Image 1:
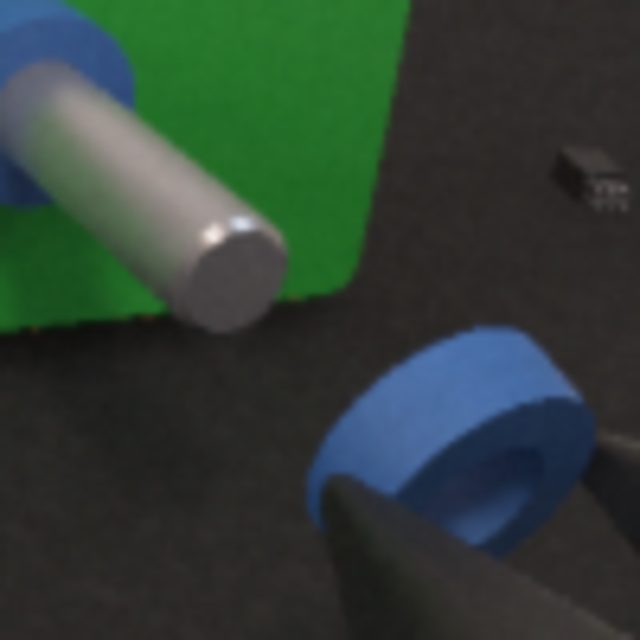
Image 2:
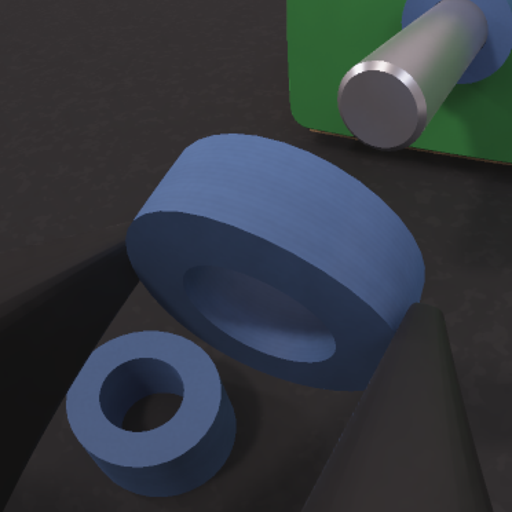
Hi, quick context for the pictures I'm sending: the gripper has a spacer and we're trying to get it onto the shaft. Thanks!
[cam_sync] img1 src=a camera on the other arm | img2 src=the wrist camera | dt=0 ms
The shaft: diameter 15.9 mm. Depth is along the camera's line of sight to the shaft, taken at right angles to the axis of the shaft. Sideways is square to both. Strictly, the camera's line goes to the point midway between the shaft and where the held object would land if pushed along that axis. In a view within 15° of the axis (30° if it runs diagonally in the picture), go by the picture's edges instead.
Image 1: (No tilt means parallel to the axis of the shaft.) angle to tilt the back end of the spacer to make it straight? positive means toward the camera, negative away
+11.3°
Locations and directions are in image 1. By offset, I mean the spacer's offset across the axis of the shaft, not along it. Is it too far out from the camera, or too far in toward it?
Too far out from the camera, 2 mm.
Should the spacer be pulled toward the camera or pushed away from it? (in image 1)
pulled
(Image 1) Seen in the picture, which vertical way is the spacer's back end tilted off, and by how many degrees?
Down, 8.9°
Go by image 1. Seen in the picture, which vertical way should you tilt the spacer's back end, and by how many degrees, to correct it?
Up, 8.9°
